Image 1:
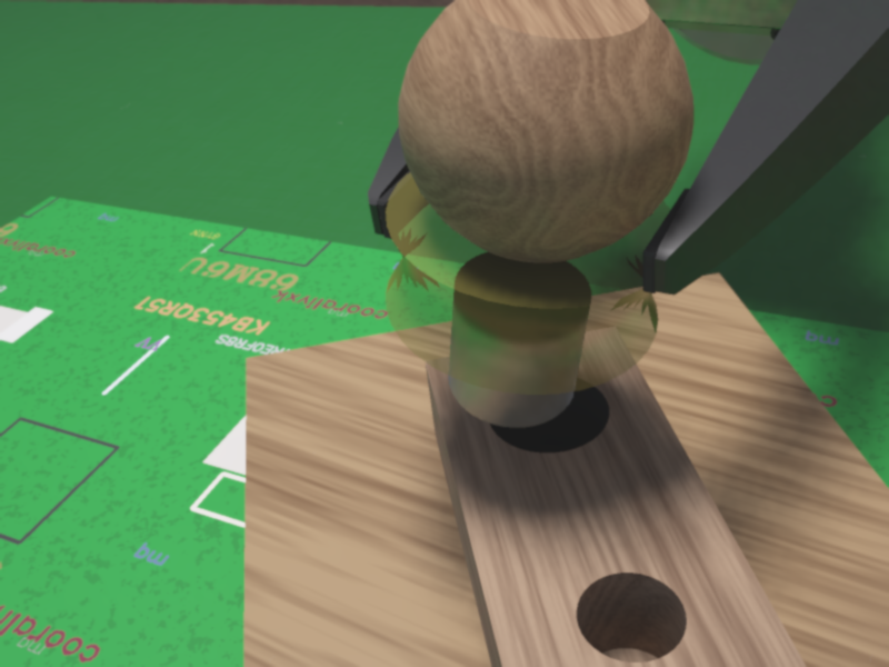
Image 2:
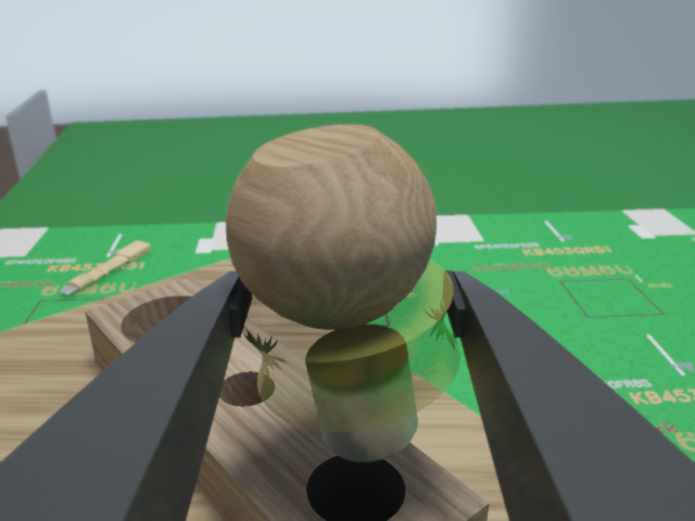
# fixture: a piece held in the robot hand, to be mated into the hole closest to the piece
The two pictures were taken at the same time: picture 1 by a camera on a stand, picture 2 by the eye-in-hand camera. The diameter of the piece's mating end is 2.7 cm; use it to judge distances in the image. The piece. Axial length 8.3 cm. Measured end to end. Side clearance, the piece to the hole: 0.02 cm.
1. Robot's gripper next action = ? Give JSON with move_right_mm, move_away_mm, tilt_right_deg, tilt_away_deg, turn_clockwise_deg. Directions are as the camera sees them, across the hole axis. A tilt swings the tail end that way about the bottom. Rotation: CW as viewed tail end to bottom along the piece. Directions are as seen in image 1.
{"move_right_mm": 7.8, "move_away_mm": 6.1, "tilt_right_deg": -8, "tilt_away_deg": 4, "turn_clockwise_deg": 0}
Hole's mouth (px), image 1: [548, 411]
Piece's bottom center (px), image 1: [511, 384]
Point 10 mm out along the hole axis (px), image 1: [546, 376]
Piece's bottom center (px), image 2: [370, 428]
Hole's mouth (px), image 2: [356, 488]
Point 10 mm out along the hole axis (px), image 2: [356, 460]
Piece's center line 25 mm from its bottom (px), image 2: [356, 355]
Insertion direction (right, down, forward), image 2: [0.00, 0.90, 0.44]
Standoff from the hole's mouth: 13 mm
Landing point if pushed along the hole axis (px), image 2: [369, 464]
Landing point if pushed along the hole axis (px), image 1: [514, 430]
